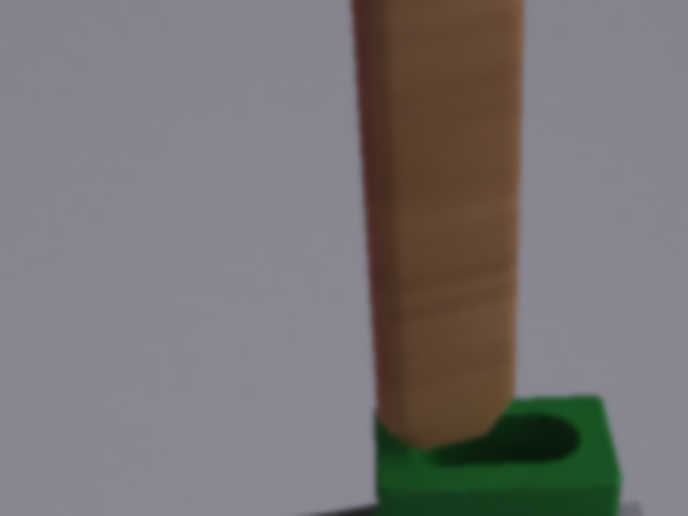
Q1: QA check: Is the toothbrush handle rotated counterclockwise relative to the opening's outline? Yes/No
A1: Yes
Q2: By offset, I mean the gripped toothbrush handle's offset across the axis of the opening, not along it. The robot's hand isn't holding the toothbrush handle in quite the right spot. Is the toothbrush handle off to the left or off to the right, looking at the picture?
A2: It's off to the left.
